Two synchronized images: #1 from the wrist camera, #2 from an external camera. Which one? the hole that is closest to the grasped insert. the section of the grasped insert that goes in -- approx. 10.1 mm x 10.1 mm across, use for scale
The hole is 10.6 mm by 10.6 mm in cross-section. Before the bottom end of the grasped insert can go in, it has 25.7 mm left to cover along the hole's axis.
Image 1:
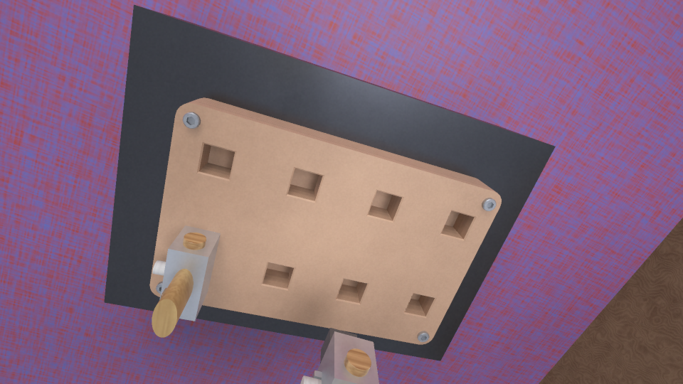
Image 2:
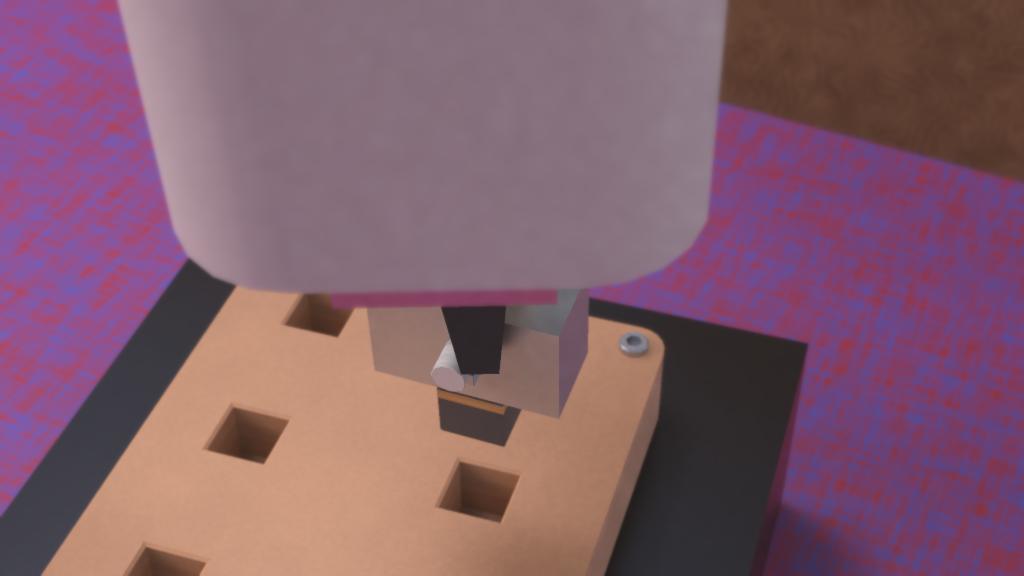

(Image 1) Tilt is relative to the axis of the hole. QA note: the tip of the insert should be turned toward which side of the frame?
Left

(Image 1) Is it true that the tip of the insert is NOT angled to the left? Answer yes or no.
yes
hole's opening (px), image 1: (352, 291)

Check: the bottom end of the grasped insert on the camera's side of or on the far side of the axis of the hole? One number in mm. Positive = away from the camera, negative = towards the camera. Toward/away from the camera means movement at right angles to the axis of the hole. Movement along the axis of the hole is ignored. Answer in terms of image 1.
+0.2

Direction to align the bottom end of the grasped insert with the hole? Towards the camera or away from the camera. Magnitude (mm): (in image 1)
0.2 mm towards
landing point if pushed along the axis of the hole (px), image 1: (334, 295)
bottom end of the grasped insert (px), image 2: (484, 414)
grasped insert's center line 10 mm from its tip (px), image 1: (339, 364)
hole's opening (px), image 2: (479, 489)

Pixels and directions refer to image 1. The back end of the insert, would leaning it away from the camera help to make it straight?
Yes

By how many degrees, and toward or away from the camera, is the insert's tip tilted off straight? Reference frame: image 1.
2 degrees, away from the camera.
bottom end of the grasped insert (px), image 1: (338, 341)

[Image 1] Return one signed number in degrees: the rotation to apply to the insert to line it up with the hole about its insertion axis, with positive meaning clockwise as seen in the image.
-2
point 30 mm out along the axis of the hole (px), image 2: (477, 357)
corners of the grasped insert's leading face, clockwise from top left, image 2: (466, 383), (525, 399), (503, 446), (442, 430)

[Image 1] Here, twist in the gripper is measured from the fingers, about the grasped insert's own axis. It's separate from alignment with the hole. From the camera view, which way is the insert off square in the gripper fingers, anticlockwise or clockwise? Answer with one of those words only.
clockwise
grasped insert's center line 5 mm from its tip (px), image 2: (483, 393)
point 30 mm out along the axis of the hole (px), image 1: (362, 346)
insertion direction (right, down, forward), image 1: [-0.09, -0.37, 0.93]
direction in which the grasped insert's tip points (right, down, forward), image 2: [0.02, 0.70, 0.72]
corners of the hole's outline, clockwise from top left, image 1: (344, 279), (367, 284), (359, 303), (336, 299)
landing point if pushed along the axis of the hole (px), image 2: (486, 526)
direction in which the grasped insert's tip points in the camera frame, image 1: [-0.02, -0.35, 0.94]

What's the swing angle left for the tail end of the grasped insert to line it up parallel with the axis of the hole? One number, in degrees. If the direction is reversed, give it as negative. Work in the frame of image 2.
-1

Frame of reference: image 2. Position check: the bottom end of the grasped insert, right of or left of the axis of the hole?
right

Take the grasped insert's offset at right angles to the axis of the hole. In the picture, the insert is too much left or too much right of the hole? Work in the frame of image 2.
Too much right
